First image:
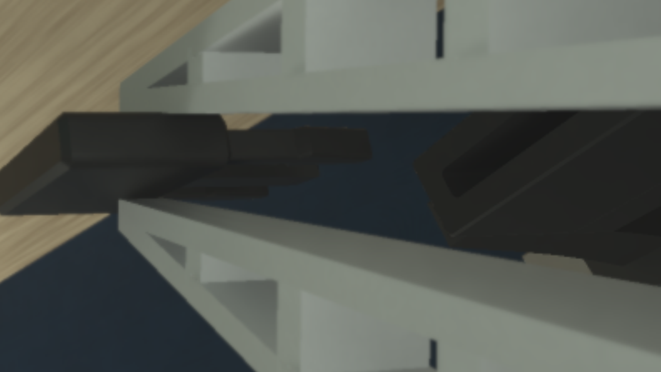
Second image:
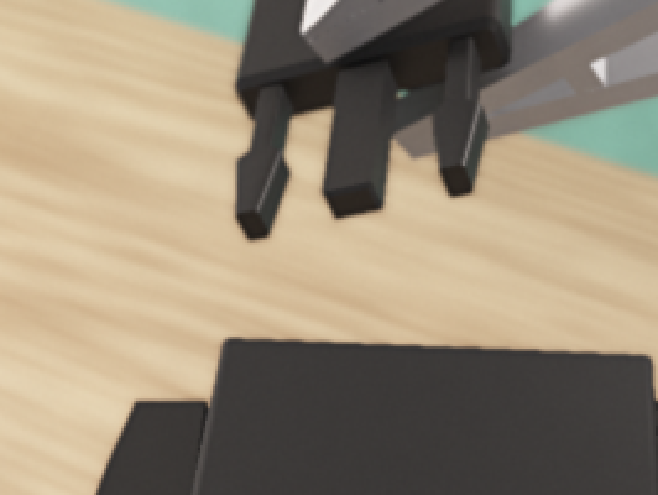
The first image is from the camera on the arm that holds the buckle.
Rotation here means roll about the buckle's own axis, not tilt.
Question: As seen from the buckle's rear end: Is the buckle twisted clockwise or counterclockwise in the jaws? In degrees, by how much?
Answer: 18 degrees counterclockwise

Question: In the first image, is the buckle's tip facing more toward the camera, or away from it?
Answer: away
